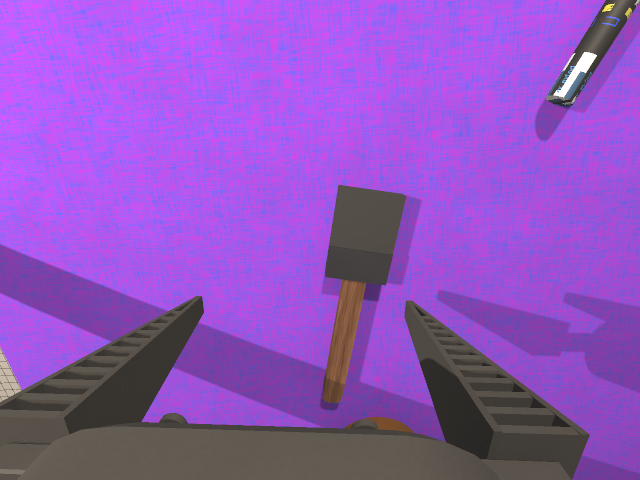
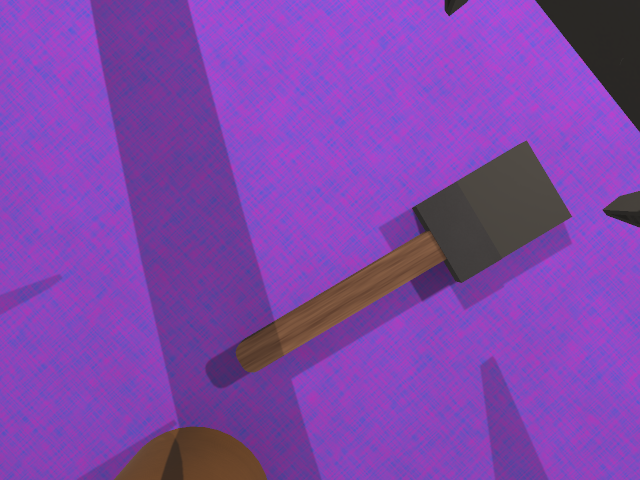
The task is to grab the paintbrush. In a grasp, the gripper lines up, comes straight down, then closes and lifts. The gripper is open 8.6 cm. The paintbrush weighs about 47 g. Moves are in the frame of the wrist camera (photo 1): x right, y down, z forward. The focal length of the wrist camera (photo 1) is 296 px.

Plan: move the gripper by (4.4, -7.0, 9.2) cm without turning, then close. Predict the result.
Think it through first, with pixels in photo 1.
Open fingertips: (311, 181) and (429, 183)
Their height above the table: 0.4 cm
Way in: clear.
The fingers overlap it by 0.8 cm from their tips.
They only catch its edge, so the first finger pushes it aside.
Answer: A finger catches its edge, and pushes it aside.
